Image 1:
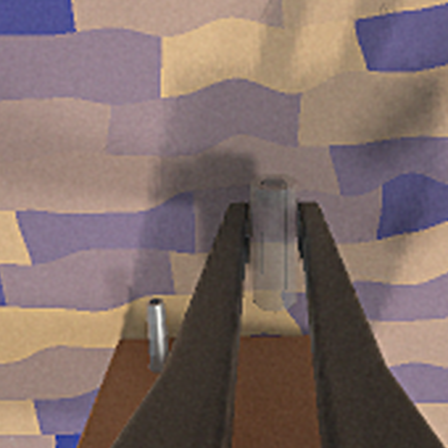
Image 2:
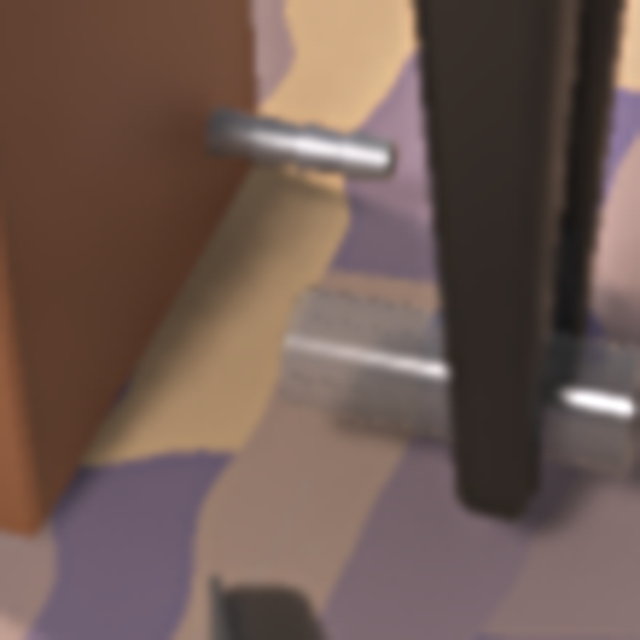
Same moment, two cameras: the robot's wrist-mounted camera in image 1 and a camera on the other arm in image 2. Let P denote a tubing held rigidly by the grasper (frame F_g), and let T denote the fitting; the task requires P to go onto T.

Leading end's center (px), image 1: (274, 299)
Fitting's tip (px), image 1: (155, 301)
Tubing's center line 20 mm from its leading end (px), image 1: (273, 222)
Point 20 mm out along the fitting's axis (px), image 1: (149, 224)
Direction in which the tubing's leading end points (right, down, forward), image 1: [0.00, 0.96, 0.29]
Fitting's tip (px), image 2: (392, 161)
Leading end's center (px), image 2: (296, 346)
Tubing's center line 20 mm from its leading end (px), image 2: (520, 389)
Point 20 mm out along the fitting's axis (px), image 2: (599, 196)
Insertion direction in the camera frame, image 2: [-0.92, -0.18, 0.34]
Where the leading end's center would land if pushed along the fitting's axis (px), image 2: (295, 345)
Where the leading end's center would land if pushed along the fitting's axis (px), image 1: (274, 300)
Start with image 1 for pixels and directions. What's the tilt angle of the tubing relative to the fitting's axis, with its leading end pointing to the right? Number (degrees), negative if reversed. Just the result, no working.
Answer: 0
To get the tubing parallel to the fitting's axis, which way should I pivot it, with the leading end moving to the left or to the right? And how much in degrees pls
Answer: 0°
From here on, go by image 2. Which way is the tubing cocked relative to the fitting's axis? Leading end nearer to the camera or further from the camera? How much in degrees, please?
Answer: 0°
